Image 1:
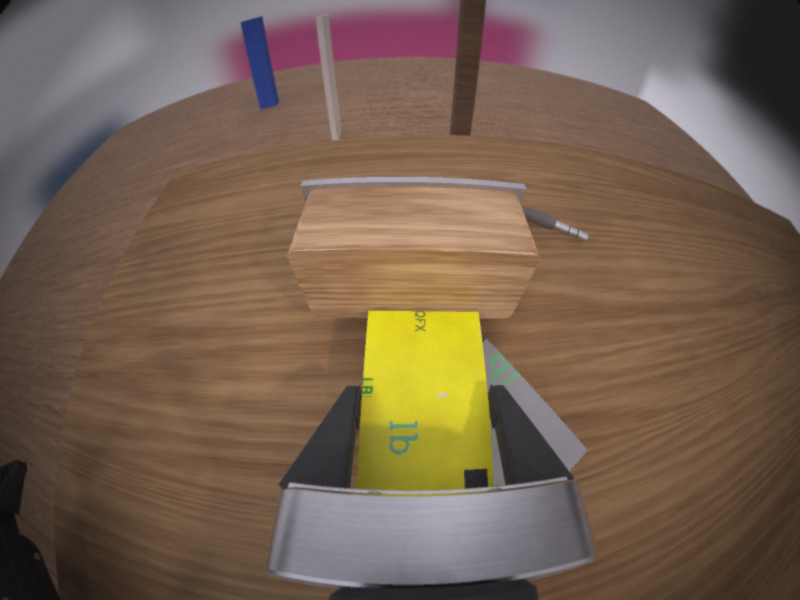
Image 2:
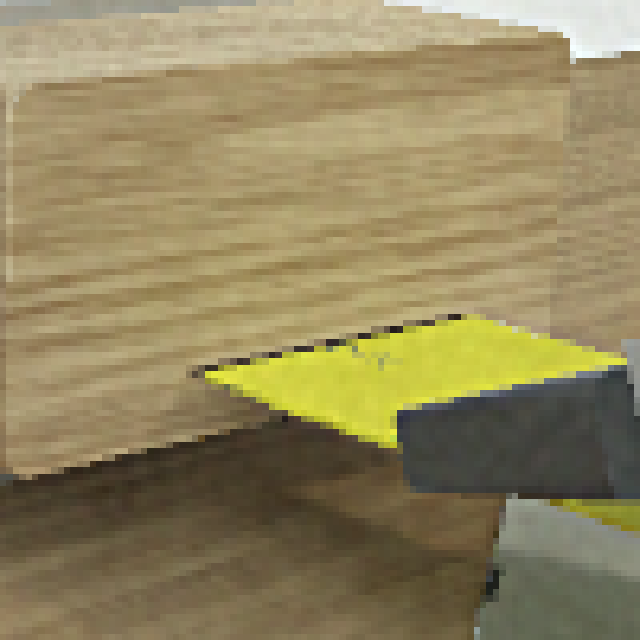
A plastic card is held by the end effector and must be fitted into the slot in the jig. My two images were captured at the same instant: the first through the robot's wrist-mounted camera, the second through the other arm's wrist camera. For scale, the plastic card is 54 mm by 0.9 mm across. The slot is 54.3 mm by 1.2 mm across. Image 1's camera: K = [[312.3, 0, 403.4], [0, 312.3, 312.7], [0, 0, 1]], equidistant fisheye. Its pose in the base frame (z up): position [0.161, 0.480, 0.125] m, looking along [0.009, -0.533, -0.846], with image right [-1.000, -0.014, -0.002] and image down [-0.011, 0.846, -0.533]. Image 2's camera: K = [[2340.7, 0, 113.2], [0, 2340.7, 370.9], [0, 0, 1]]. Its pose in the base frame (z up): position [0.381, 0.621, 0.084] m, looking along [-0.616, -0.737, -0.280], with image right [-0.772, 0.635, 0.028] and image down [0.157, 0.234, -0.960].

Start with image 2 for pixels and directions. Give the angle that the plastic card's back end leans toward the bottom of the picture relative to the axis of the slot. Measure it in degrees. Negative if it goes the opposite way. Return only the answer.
0
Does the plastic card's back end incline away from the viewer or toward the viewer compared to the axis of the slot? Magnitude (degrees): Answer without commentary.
0°
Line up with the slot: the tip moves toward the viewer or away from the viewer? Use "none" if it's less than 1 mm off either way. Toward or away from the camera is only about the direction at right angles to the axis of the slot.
none
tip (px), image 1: (423, 311)
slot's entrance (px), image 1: (423, 308)
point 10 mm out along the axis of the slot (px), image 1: (424, 325)
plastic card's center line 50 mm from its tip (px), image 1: (425, 412)
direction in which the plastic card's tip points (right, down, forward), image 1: [0.01, -0.85, 0.53]
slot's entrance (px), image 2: (333, 343)
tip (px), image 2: (343, 346)
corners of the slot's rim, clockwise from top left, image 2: (195, 367), (459, 313), (459, 320), (194, 376)
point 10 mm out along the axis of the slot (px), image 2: (384, 359)
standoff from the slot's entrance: 2.0 mm
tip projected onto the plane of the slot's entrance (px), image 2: (333, 343)
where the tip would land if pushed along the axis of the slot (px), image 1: (423, 308)
